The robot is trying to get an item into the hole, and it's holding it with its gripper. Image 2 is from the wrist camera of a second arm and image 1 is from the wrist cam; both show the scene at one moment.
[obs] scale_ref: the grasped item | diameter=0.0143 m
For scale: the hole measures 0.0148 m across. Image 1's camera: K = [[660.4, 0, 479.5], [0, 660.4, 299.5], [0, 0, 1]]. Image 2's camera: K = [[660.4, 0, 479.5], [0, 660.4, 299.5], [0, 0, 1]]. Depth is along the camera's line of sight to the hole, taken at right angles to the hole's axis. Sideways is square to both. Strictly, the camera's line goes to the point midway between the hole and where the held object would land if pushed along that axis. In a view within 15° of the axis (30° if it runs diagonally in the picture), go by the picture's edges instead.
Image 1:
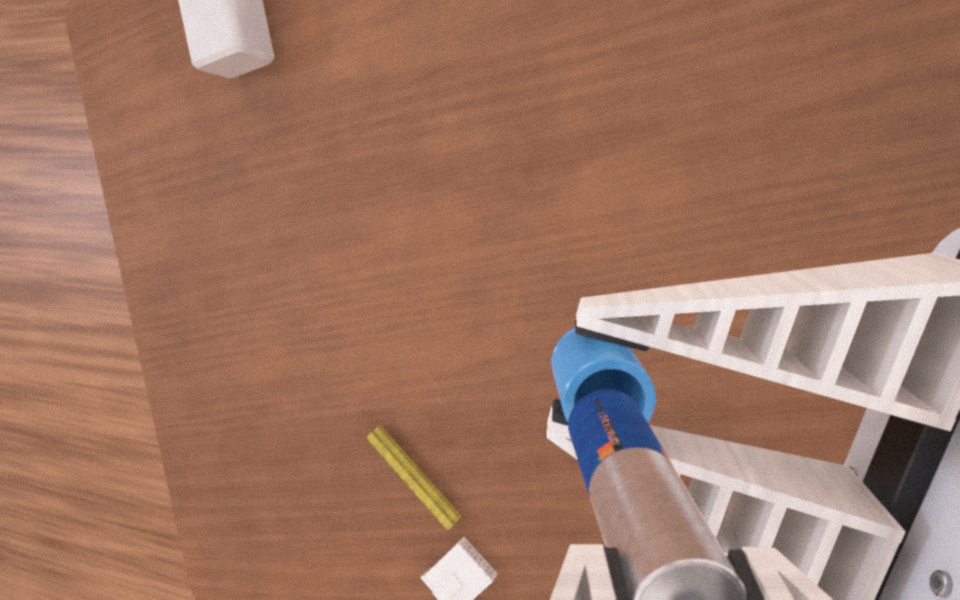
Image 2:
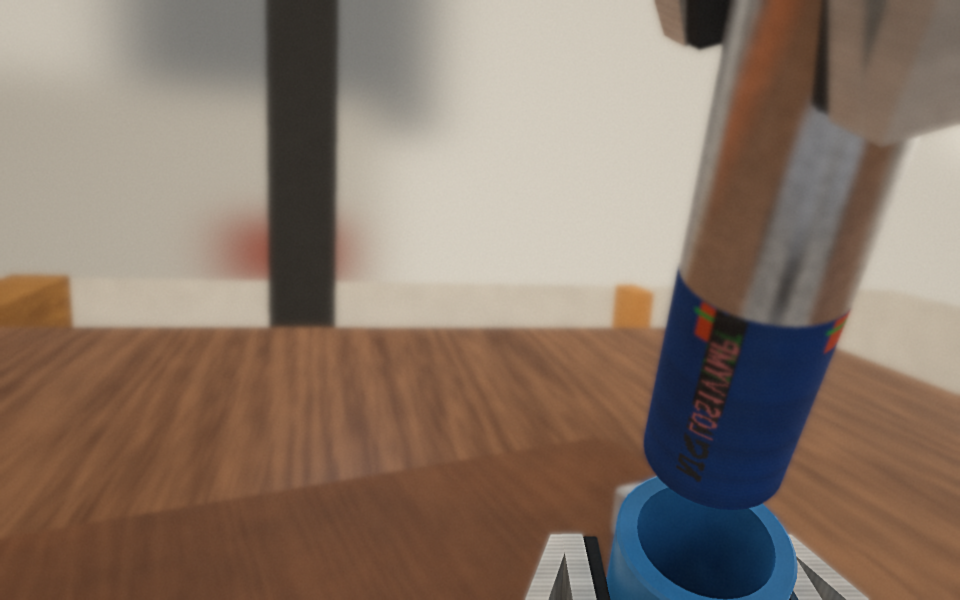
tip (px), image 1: (604, 422)
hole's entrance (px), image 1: (609, 402)
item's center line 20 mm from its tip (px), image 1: (629, 478)
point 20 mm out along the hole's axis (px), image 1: (629, 448)
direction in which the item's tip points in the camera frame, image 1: [-0.02, -0.27, 0.96]
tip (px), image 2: (711, 455)
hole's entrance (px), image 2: (704, 537)
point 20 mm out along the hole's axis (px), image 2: (745, 403)
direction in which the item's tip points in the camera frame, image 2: [0.01, 0.81, 0.58]
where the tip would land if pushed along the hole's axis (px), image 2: (694, 516)
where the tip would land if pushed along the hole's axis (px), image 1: (596, 401)
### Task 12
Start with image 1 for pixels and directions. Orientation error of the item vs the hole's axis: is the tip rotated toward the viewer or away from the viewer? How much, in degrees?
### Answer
1° toward
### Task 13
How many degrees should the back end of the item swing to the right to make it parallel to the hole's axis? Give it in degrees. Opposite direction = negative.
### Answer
-1
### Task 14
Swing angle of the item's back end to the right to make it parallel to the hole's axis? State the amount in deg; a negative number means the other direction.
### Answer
-1
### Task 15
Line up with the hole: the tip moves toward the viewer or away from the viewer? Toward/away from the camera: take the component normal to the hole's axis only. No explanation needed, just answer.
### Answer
away
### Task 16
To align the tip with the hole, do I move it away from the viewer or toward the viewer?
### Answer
away
